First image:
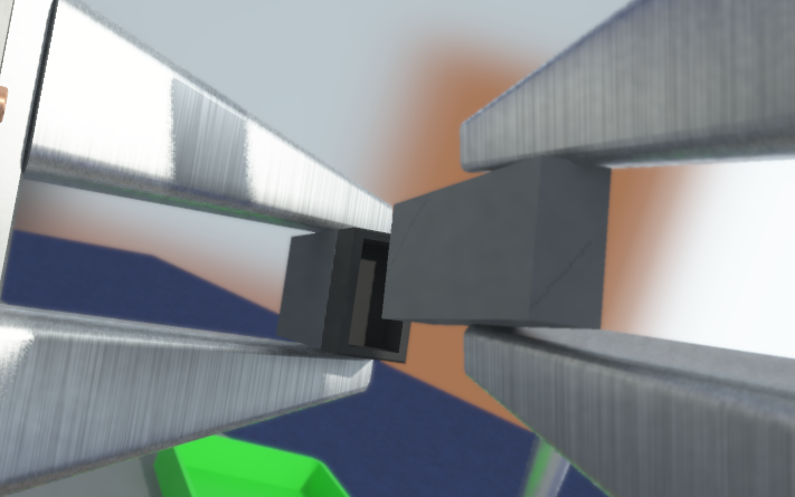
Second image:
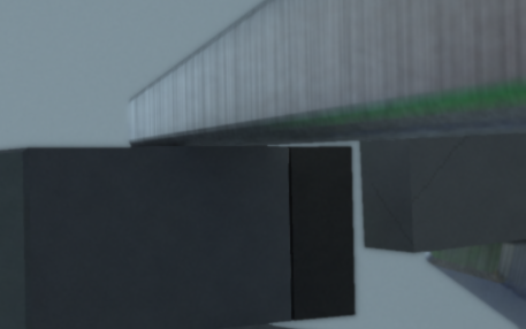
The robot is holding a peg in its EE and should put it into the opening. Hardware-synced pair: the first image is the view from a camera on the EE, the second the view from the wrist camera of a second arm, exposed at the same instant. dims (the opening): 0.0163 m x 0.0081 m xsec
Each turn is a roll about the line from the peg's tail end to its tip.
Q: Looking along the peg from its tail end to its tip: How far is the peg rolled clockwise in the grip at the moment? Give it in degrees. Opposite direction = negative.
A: +10
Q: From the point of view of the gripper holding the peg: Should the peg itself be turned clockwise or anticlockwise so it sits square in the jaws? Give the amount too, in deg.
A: 10 deg anticlockwise
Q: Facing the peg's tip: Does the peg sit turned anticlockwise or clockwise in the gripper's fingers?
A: anticlockwise
